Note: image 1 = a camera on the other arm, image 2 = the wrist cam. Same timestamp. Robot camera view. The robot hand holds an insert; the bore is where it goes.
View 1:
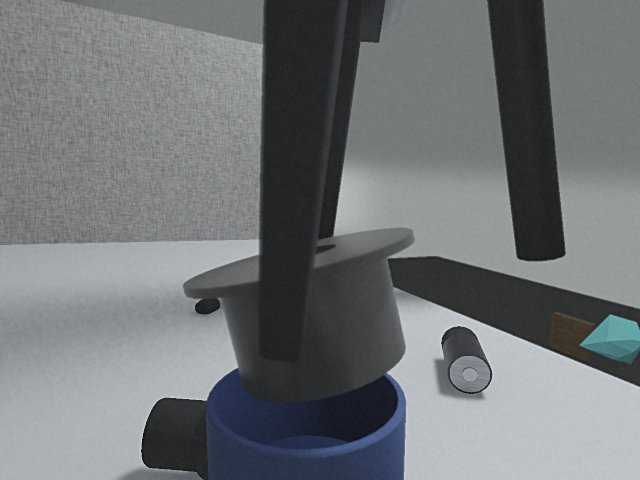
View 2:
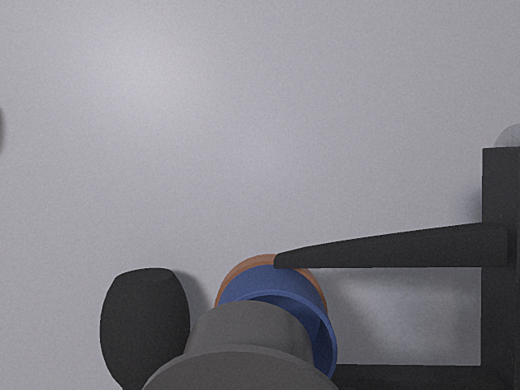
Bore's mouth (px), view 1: (306, 391)
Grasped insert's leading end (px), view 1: (323, 358)
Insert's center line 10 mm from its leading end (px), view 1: (314, 318)
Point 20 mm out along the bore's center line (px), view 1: (306, 304)
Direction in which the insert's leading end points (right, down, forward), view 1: [0.23, 0.97, 0.09]
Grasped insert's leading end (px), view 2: (249, 351)
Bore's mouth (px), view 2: (271, 353)
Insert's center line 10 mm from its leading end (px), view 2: (247, 379)
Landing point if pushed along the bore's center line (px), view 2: (250, 343)
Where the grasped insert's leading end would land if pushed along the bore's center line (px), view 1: (323, 376)
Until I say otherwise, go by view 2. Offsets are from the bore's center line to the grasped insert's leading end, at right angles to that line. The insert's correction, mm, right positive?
7 mm
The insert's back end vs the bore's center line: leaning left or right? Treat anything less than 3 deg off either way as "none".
none
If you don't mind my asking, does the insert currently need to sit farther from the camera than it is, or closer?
farther
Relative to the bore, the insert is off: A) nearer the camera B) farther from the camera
A
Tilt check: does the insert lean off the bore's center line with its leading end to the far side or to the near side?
Near side
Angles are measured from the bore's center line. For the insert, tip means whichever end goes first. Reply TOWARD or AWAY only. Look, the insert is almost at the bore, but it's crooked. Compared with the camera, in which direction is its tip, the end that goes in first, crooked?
TOWARD
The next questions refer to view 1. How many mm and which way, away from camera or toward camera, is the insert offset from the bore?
7 mm away from the camera.
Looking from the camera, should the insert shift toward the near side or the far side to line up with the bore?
Near side
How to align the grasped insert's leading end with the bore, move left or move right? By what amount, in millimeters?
4 mm left
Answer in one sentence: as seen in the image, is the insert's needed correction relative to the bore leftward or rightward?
Its needed correction is leftward.
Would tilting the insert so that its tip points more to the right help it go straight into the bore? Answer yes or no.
no
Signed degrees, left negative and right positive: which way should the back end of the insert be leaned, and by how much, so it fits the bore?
+13°
